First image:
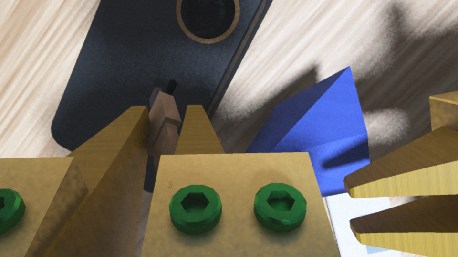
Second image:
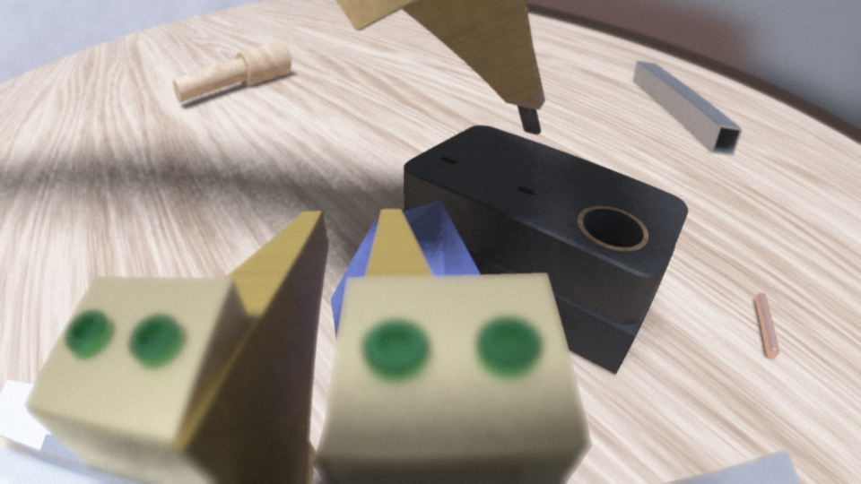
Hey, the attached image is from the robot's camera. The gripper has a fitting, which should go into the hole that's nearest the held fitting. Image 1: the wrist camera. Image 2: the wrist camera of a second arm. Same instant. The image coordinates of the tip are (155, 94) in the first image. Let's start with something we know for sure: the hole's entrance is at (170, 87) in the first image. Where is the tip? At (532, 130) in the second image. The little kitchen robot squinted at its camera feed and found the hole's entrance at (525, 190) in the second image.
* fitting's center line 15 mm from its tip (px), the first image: (160, 119)
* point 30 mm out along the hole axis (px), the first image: (135, 95)
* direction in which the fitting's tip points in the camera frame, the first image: [-0.27, -0.46, 0.85]
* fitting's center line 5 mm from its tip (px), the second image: (529, 116)
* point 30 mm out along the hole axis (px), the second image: (540, 88)
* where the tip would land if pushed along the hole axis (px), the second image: (523, 191)
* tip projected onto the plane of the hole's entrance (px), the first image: (173, 90)
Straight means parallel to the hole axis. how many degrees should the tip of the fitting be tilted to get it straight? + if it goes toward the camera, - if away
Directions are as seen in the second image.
+22.9°
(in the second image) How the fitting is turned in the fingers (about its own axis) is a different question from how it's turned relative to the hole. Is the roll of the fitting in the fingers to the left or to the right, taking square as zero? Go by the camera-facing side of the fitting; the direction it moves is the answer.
left
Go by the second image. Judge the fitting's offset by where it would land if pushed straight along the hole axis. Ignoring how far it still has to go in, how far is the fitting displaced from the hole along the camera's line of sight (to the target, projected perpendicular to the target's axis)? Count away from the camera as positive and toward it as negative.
-1.0 mm
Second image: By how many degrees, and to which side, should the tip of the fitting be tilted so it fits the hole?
15.4° to the left
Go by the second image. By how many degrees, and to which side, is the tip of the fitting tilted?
15.4° to the right
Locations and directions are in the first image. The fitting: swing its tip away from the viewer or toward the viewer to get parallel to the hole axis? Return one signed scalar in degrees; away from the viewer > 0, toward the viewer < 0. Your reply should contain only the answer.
-17.3
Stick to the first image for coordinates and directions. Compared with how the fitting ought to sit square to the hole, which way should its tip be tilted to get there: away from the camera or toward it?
Toward it
